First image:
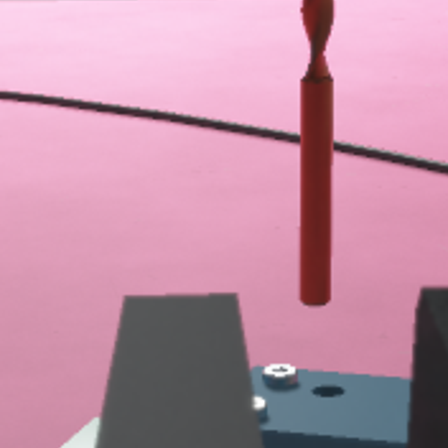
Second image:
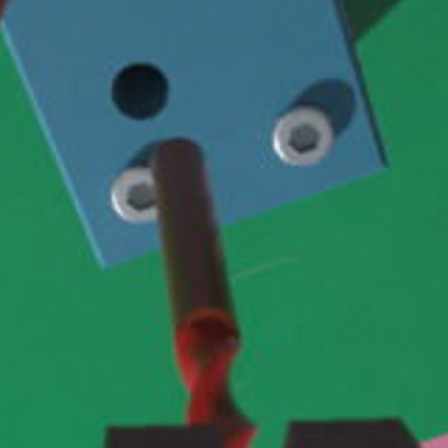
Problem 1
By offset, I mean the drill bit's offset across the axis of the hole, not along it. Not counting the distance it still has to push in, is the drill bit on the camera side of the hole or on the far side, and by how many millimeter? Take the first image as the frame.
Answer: On the camera side, 1.9 mm.
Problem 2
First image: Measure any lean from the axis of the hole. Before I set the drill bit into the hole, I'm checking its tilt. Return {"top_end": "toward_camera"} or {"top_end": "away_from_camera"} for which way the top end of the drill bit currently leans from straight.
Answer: {"top_end": "toward_camera"}
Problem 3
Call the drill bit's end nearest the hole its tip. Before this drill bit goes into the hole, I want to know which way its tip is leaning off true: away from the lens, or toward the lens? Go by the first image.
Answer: Away from the lens
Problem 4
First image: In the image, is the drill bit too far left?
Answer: Yes
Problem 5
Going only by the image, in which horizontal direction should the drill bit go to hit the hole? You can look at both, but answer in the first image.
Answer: Rightward
